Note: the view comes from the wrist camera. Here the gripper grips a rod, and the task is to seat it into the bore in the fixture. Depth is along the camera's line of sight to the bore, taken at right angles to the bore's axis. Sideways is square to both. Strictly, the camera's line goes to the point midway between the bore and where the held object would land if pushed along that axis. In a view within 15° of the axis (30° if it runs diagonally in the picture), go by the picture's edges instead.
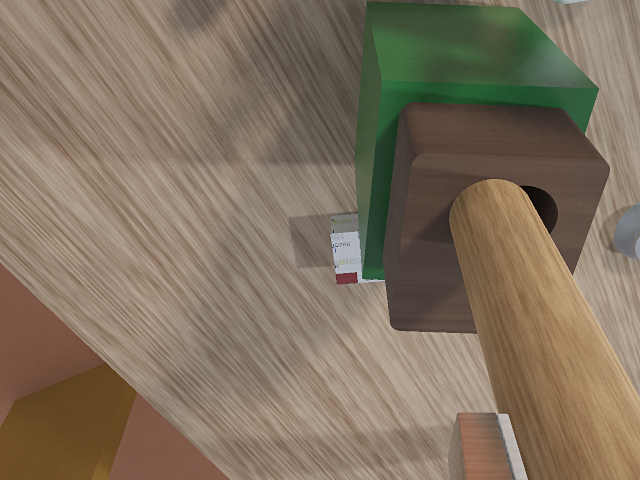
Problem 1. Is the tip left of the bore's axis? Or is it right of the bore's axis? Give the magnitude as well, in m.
0.008 m left
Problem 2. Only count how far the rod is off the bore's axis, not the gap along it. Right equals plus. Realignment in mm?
8 mm
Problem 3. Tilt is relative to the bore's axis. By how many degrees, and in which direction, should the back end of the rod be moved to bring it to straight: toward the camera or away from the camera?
7°, away from the camera
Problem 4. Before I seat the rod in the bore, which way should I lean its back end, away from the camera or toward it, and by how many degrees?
Away from the camera, by 7 degrees.
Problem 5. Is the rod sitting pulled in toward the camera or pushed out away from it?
Pulled in toward the camera, 8 mm.
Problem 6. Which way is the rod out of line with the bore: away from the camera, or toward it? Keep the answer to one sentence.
It is out of line toward the camera.
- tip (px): (490, 216)
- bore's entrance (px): (516, 220)
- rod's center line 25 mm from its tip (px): (503, 250)
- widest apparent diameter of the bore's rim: 85 px
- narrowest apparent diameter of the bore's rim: 65 px
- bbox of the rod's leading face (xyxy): [449, 179, 532, 251]
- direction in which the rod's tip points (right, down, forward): [0.07, -0.49, 0.87]
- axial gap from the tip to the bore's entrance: 0.002 m
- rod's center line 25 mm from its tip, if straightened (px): (506, 256)
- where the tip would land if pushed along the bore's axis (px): (489, 213)
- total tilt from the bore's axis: 7 degrees
